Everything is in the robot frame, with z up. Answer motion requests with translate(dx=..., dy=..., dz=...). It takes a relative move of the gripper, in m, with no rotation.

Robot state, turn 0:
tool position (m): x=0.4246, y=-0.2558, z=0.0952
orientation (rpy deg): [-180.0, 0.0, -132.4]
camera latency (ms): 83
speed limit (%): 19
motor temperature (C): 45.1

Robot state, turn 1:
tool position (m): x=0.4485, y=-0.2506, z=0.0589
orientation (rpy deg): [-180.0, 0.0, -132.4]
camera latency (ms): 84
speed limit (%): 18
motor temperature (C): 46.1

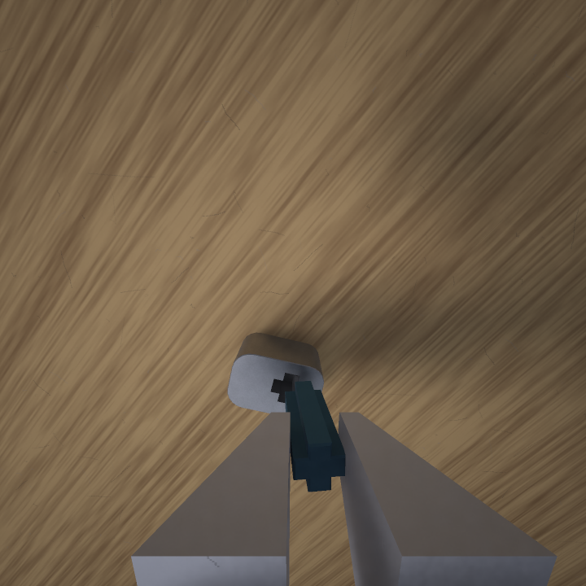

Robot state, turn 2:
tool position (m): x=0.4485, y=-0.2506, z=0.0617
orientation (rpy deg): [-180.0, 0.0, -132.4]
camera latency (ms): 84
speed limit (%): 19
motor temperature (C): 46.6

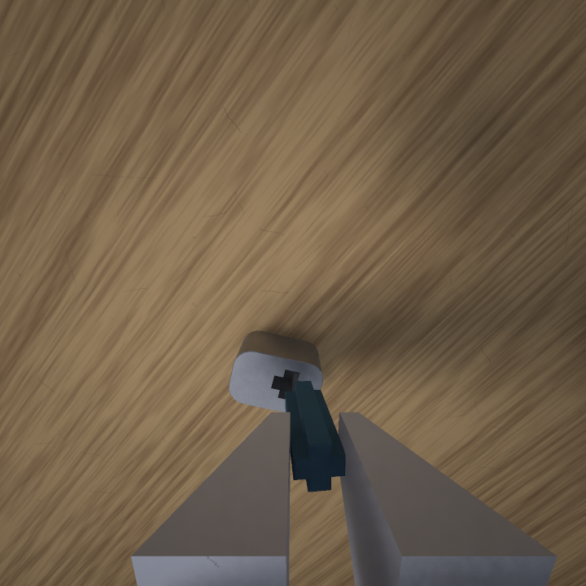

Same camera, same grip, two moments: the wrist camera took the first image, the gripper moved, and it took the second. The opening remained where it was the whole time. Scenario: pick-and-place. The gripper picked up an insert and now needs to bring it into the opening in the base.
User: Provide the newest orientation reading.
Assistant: [-180.0, 0.0, -132.4]

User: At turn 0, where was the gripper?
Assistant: x=0.4246, y=-0.2558, z=0.0952
